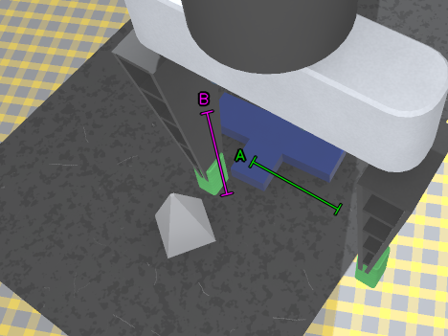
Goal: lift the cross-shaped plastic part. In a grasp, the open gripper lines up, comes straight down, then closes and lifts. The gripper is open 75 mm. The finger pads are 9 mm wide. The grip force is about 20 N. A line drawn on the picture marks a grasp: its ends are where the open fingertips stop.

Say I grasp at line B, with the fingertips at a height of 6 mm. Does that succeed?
No
